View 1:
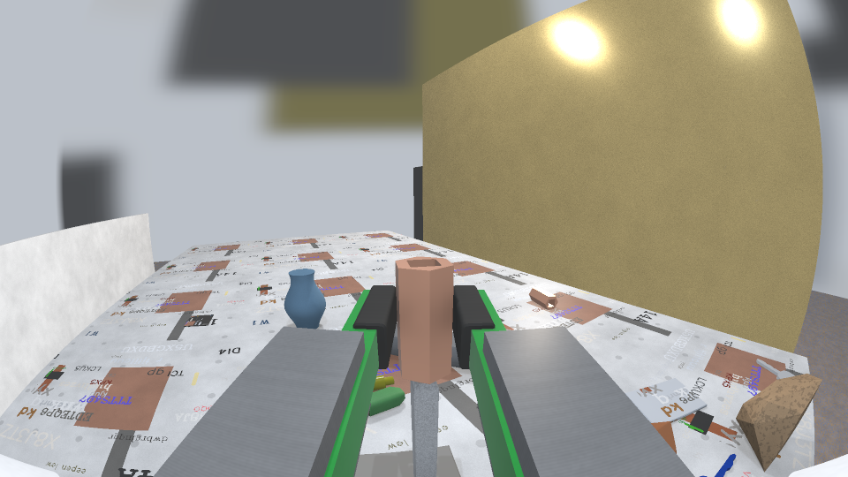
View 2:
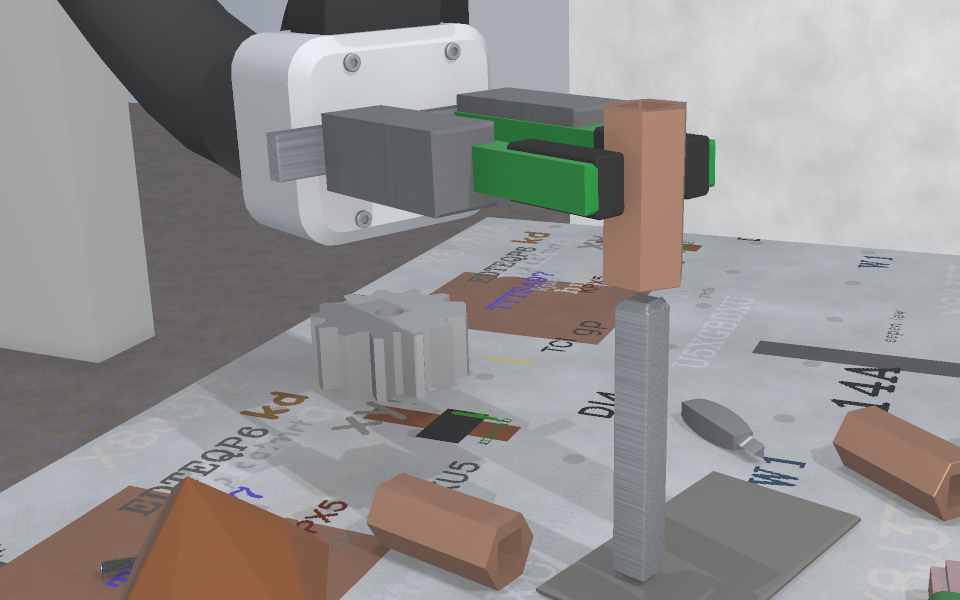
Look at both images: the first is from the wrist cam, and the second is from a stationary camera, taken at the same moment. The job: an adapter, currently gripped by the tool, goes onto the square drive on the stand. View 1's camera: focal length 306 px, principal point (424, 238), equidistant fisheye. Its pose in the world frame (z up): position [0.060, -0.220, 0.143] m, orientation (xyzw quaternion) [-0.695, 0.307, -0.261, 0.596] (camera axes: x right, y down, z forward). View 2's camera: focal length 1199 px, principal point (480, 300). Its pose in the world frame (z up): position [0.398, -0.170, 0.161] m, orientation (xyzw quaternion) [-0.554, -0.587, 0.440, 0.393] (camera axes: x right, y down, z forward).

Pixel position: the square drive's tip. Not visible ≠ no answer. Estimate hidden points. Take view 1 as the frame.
(424, 379)

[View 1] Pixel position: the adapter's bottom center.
(424, 369)

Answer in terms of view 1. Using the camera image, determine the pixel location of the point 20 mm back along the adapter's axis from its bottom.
(423, 320)

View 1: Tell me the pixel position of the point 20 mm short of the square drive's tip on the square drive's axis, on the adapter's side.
(424, 332)

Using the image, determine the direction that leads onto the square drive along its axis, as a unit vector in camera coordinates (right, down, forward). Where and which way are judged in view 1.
[0.00, 0.99, 0.15]

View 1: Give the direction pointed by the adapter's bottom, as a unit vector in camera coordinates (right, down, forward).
[0.01, 0.99, 0.15]

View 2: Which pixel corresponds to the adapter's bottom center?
(642, 279)

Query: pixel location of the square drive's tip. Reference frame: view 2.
(642, 298)

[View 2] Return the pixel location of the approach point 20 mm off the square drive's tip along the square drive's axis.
(644, 214)

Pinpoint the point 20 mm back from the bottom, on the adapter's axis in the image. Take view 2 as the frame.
(644, 195)

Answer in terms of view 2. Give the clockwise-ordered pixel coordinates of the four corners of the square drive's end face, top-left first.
(619, 299), (638, 291), (666, 297), (647, 305)

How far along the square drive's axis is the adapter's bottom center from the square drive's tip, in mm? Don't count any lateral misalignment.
4 mm

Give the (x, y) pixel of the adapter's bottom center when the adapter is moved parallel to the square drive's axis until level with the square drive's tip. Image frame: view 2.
(642, 298)

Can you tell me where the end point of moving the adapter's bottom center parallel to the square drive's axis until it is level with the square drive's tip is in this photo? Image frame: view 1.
(424, 379)

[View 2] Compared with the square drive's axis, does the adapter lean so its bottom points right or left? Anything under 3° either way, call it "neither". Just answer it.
neither

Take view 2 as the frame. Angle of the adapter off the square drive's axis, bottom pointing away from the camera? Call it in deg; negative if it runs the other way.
0

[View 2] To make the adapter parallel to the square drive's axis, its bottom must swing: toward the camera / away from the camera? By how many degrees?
0°

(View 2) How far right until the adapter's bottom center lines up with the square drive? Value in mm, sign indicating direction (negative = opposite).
0

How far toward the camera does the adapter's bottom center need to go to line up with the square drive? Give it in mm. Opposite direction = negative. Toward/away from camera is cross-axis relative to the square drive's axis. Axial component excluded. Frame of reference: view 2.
0

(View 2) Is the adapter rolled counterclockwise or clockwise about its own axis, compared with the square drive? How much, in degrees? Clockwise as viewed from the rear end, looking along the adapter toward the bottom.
0°

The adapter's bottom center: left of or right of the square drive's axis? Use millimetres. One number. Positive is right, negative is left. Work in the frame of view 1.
0
